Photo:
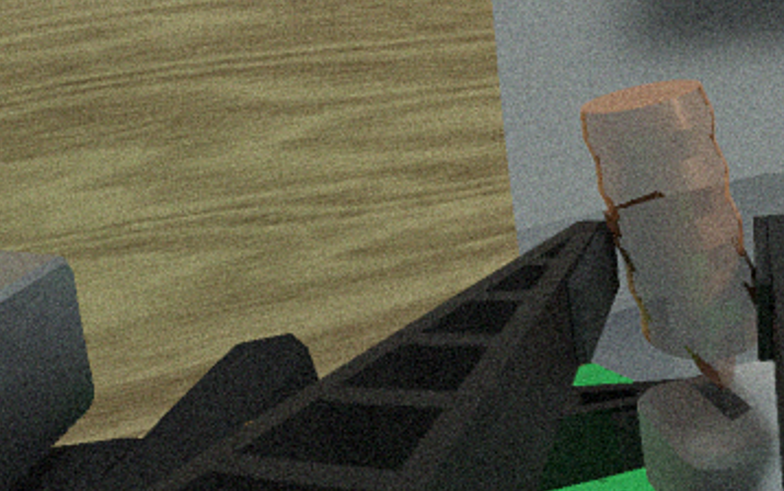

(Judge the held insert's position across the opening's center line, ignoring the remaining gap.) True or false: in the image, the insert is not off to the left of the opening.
False
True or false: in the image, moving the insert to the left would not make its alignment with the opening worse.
False
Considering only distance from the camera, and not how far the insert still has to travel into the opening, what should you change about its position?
Move it closer to the camera
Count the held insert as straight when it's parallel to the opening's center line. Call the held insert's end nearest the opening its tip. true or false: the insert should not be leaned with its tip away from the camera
true
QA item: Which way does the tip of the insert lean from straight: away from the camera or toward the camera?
The tip leans 4.6° away from the camera.
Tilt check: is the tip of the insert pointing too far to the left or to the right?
right
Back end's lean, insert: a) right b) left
b
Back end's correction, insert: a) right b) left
a
